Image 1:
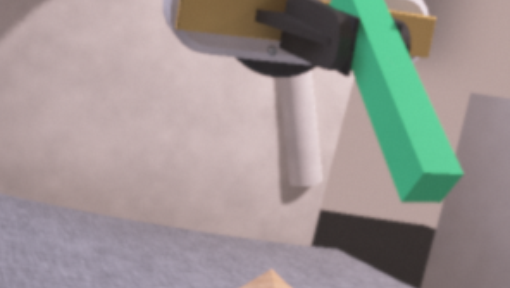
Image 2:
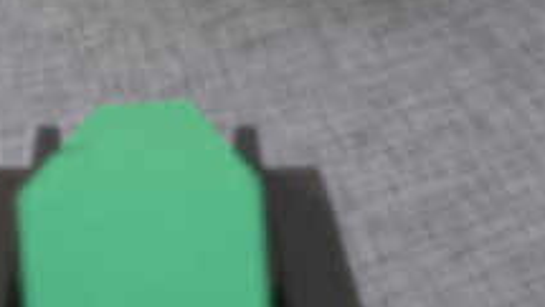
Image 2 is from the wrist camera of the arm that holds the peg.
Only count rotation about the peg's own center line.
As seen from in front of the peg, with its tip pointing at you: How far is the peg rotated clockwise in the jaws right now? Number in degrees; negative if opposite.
4
